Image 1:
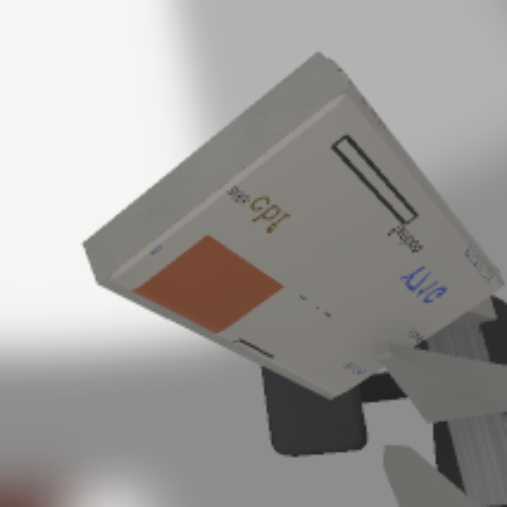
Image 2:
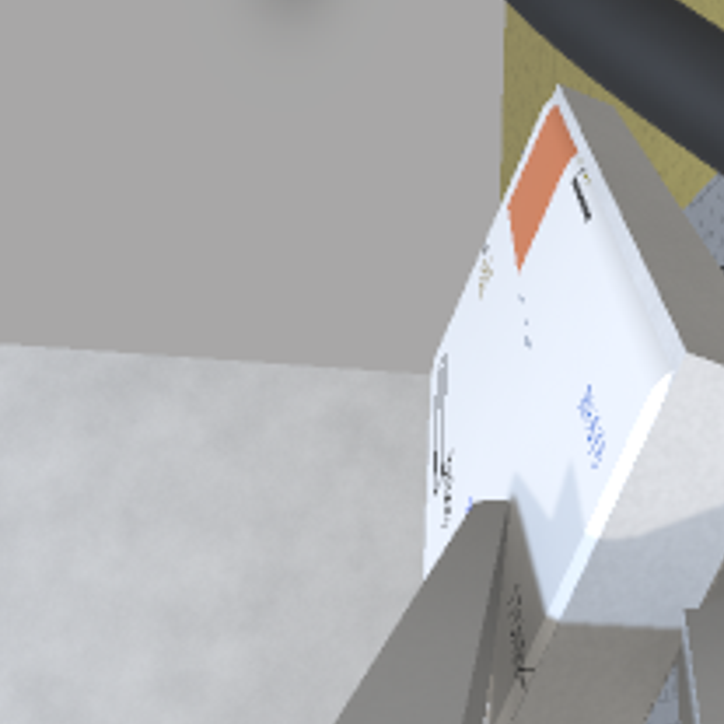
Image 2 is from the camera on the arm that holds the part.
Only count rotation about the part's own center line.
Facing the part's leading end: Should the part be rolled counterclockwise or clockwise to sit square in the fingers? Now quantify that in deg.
Clockwise, 22 deg
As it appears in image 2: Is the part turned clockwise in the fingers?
Yes
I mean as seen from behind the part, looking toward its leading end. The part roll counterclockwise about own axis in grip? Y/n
No
